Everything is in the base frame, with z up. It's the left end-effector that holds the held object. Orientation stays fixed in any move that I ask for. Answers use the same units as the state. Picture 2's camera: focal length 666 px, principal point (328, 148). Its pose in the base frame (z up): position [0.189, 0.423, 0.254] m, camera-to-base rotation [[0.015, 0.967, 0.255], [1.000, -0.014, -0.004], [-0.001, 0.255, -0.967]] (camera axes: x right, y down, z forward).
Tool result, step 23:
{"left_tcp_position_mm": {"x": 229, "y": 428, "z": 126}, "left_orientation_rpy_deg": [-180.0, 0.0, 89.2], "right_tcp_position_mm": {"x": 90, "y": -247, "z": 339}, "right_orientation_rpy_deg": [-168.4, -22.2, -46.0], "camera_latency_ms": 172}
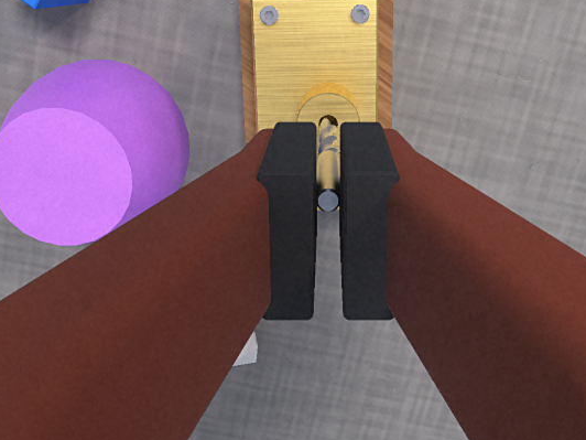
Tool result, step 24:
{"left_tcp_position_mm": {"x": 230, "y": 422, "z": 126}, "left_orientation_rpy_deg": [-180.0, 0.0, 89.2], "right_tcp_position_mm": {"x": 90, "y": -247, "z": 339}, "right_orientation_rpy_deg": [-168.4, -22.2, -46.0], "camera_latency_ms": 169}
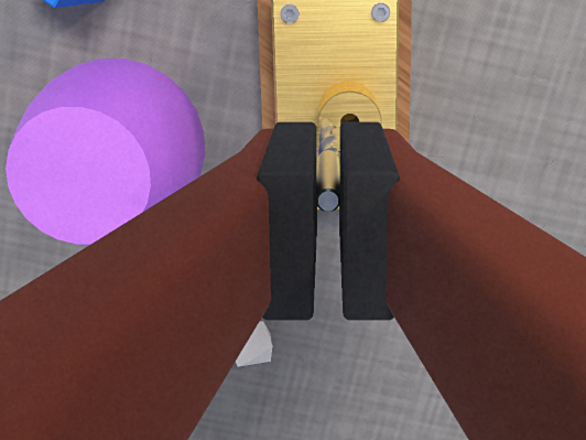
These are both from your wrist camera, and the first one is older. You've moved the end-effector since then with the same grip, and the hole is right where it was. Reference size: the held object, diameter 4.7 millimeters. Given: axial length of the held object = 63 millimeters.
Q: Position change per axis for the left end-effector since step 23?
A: {"x": 1, "y": -6, "z": 0}

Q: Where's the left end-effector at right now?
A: {"x": 230, "y": 422, "z": 126}

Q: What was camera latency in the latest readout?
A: 169 ms

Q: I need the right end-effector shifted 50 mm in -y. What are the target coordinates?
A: {"x": 90, "y": -297, "z": 339}
